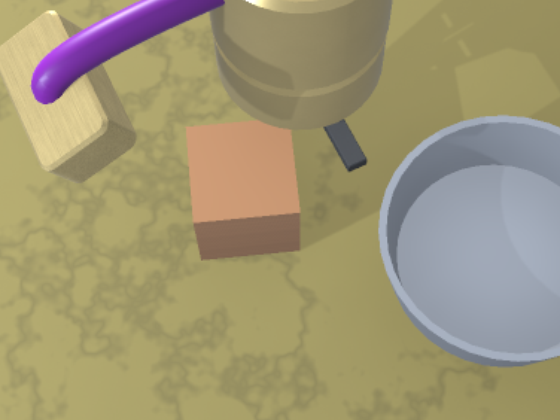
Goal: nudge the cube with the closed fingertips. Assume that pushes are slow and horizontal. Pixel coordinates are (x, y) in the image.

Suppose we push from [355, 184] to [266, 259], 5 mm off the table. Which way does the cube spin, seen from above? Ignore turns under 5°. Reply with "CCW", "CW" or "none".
CW
